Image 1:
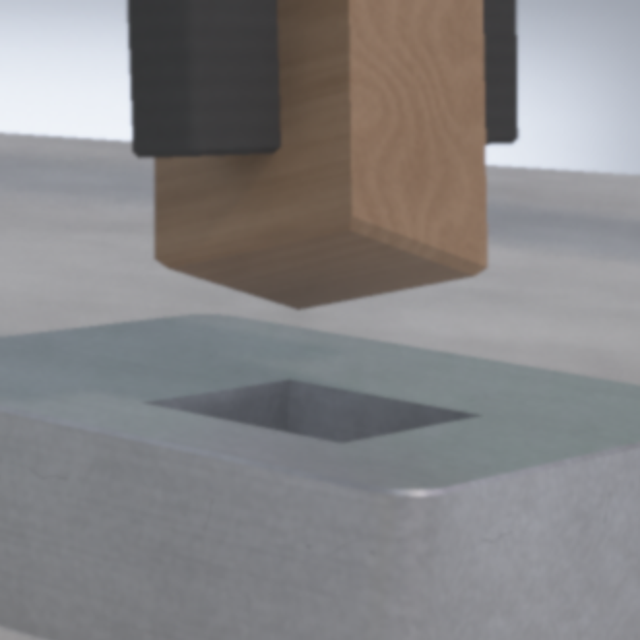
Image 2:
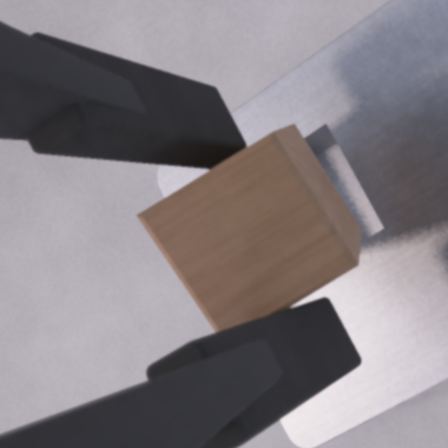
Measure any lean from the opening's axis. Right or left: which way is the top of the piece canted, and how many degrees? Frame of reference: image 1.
Left, 4 degrees
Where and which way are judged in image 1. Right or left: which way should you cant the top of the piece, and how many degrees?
Right, 4 degrees
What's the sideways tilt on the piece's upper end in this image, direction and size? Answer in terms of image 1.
Left, 4°
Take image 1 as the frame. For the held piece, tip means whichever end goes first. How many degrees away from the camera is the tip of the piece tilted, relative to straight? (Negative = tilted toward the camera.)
-22°
